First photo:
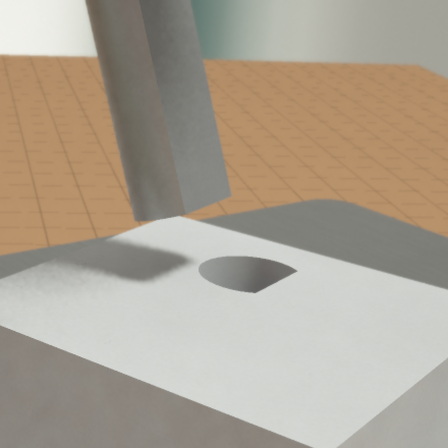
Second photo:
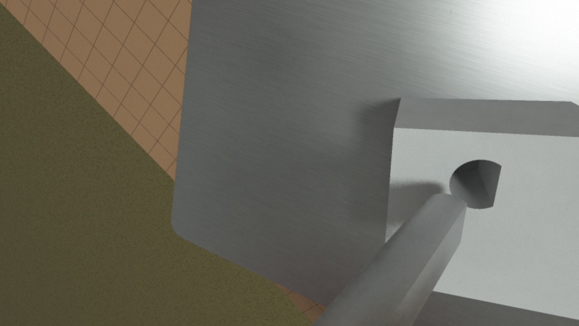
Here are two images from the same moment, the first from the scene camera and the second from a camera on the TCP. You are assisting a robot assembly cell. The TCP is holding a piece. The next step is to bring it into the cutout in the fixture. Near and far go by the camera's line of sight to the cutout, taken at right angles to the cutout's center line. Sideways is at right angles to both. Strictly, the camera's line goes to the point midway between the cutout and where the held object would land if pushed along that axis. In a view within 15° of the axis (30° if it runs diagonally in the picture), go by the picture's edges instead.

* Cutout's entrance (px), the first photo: [250, 273]
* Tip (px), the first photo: [184, 208]
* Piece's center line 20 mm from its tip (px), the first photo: [164, 117]
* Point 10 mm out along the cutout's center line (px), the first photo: [255, 230]
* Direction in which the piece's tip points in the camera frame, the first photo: [0.23, 0.96, 0.16]
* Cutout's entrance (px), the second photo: [479, 185]
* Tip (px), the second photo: [446, 218]
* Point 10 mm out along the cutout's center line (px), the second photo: [483, 195]
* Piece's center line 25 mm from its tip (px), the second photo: [424, 249]
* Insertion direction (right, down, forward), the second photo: [0.34, -0.36, 0.87]
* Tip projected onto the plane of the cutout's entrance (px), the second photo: [444, 202]
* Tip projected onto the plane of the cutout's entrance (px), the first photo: [179, 270]

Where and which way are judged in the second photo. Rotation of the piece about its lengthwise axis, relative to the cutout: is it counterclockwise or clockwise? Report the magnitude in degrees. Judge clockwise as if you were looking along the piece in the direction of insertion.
0°

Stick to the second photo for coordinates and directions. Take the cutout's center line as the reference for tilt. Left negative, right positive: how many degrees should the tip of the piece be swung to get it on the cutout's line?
-19°

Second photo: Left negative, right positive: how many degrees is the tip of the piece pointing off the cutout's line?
19°

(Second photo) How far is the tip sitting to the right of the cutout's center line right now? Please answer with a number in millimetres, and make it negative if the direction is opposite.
-15

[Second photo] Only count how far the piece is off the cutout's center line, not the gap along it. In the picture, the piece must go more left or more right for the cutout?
More right

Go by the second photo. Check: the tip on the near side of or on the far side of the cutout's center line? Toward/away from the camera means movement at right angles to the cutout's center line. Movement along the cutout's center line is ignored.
Far side

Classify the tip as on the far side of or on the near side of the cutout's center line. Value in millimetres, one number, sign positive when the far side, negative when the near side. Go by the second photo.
6
